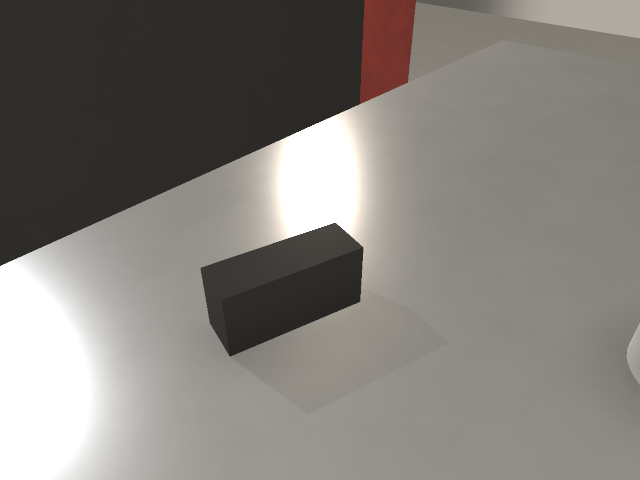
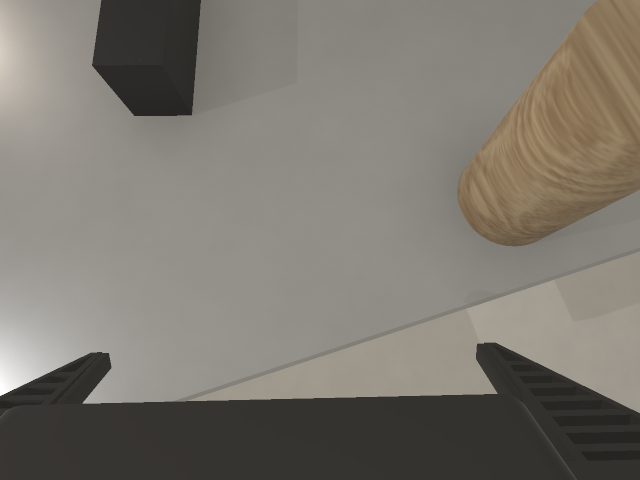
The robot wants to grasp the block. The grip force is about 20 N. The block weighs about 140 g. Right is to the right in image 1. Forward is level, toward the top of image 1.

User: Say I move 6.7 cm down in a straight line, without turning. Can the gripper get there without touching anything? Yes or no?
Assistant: Yes
